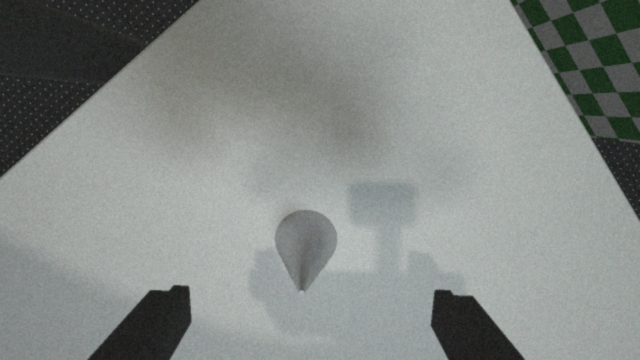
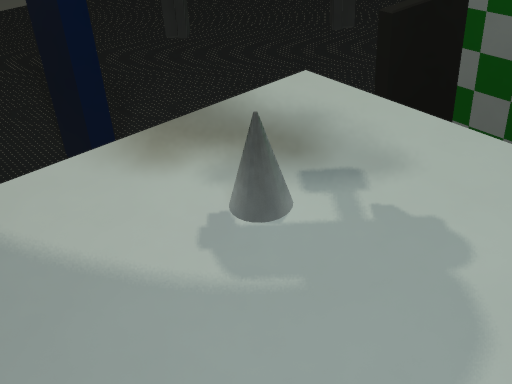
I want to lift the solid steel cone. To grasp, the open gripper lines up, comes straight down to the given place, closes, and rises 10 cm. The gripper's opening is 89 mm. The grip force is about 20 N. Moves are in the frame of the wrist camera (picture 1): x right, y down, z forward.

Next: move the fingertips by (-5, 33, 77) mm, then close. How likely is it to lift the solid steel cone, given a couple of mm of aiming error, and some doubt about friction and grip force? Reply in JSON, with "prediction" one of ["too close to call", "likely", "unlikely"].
{"prediction": "unlikely"}
